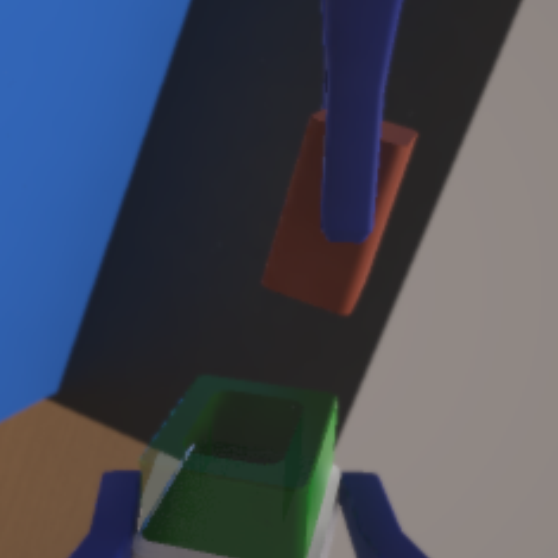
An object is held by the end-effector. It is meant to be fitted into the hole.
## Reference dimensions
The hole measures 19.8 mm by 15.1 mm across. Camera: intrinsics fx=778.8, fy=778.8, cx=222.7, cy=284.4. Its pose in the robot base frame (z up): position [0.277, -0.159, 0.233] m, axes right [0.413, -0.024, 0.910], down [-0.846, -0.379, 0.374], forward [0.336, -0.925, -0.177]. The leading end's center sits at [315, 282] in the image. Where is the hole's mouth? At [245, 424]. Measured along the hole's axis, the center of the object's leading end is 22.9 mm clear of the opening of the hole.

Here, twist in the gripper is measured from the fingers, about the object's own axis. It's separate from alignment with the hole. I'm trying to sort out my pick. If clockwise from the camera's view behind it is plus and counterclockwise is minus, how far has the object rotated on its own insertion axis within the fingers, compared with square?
12°
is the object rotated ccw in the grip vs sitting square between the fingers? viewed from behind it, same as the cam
no
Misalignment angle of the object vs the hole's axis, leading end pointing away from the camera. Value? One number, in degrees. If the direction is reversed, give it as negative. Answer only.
1
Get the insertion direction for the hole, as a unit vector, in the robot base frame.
[-0.68, -0.67, 0.28]
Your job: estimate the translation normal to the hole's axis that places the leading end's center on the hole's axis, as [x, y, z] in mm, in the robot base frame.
[-4.0, 0.5, -8.5]
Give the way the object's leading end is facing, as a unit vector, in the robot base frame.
[-0.74, -0.68, 0.04]
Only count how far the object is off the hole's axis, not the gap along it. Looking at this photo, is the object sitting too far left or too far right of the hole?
It's sitting too far right.
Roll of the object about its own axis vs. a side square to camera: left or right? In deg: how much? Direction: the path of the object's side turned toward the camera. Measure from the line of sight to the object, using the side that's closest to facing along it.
6° left
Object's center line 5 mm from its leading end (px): [325, 250]
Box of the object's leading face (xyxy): [258, 252, 366, 317]
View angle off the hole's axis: 60°
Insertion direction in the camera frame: [-0.01, 0.94, 0.34]
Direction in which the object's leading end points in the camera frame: [-0.25, 0.90, 0.37]
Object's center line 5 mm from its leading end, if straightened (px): [317, 248]
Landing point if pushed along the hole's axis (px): [307, 424]
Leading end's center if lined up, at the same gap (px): [248, 282]
